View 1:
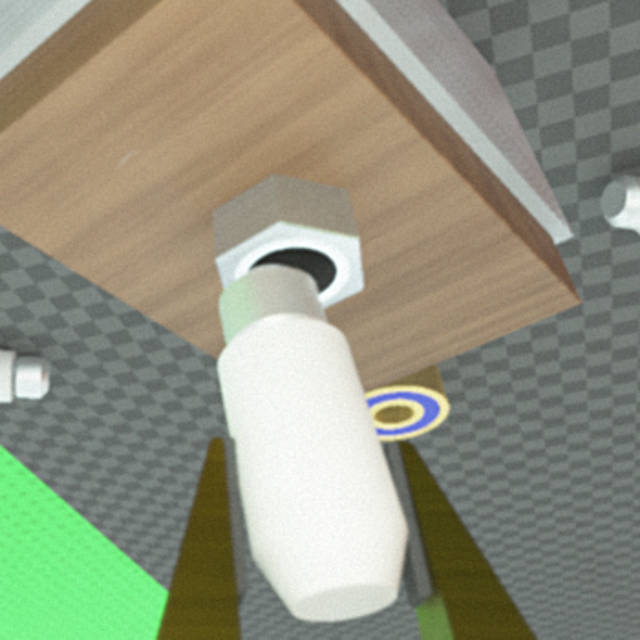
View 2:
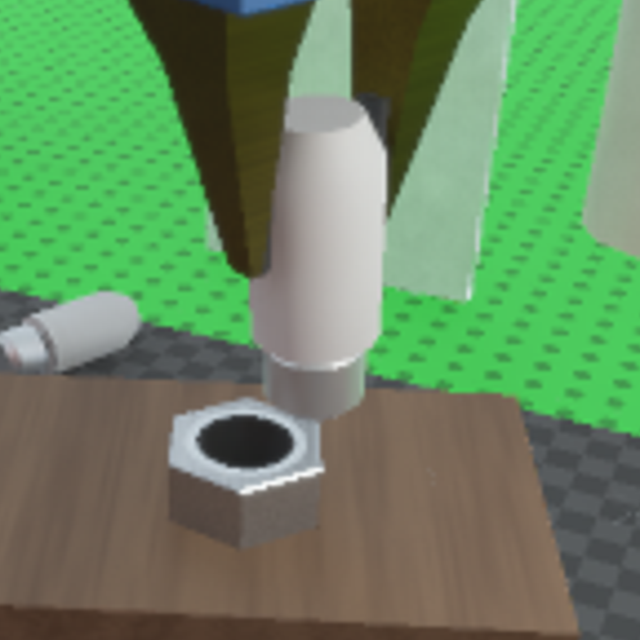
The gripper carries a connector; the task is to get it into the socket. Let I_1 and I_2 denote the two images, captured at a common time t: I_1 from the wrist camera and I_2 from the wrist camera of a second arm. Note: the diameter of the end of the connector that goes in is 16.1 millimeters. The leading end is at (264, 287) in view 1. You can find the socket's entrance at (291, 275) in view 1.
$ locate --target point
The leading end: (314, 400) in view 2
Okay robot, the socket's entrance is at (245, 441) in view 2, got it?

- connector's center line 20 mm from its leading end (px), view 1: (291, 393)
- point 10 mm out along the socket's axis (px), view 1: (298, 321)
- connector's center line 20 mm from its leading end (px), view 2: (315, 295)
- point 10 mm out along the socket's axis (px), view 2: (247, 390)
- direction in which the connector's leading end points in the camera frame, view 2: [0.06, 0.76, 0.65]
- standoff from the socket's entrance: 9 mm
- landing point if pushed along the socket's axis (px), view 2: (310, 448)
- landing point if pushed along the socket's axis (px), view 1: (259, 244)

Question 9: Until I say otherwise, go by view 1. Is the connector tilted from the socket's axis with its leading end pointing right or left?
left

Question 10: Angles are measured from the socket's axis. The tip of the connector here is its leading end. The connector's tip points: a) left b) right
a

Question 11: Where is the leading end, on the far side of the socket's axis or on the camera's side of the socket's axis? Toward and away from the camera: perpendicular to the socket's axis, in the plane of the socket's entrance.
camera's side

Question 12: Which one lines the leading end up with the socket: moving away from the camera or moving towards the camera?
away

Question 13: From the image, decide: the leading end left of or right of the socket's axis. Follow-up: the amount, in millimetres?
5 mm left

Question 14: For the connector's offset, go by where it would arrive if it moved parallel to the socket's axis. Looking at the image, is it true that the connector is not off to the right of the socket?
Yes

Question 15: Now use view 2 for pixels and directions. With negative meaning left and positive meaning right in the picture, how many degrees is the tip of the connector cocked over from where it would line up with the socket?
3°

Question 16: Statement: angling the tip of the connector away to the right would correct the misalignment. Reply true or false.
false
